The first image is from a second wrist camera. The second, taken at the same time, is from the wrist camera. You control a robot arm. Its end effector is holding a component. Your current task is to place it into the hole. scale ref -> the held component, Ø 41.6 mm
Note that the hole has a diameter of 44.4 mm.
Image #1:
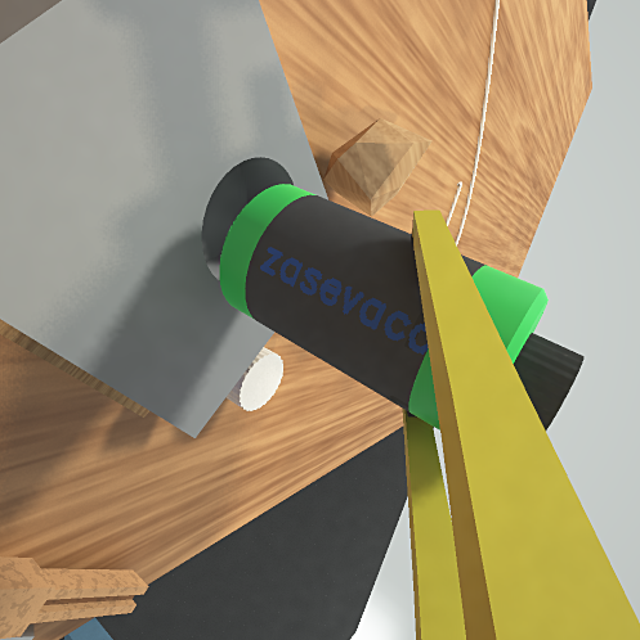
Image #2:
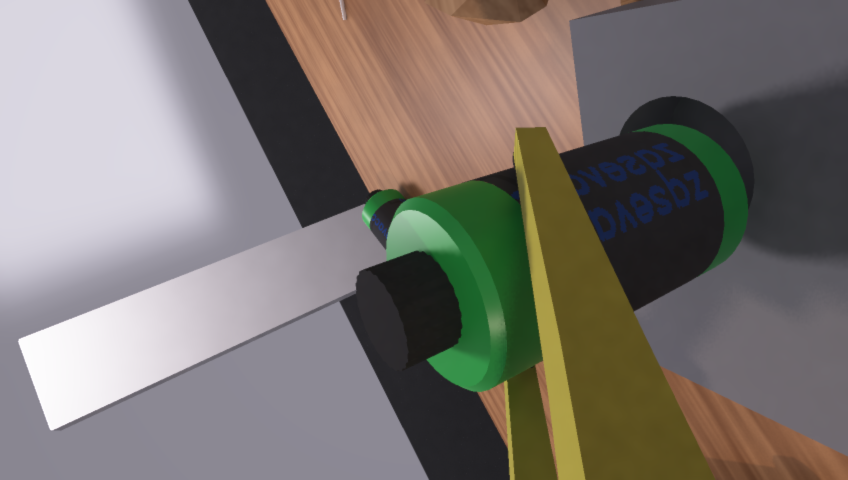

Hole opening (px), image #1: [254, 225]
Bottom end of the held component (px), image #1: [265, 247]
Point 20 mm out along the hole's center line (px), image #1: [300, 242]
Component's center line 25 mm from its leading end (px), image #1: [329, 280]
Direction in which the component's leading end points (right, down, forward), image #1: [-0.81, -0.43, 0.41]
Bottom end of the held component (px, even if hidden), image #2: [673, 199]
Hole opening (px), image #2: [676, 171]
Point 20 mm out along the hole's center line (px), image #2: [630, 195]
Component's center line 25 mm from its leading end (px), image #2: [611, 224]
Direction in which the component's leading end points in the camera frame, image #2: [0.84, -0.29, 0.46]
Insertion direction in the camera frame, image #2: [0.84, -0.37, 0.40]
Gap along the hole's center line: 12.6 mm
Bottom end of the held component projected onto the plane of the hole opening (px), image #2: [702, 183]
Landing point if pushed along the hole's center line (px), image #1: [237, 236]
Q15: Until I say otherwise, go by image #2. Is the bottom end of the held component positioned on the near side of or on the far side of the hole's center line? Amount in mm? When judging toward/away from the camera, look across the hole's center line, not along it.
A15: 5.3 mm to the near side
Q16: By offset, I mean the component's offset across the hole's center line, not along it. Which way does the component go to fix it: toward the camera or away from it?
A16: Away from the camera, 5.3 mm.
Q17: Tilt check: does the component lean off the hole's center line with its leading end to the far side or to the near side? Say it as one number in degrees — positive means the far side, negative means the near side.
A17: 5
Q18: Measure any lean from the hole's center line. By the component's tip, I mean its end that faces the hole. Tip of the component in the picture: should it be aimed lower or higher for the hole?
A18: higher
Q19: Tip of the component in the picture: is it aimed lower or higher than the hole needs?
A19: lower
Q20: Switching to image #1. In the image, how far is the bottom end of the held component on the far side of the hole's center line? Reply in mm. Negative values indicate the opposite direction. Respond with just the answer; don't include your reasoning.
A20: -6.1
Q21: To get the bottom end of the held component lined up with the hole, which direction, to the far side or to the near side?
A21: Far side
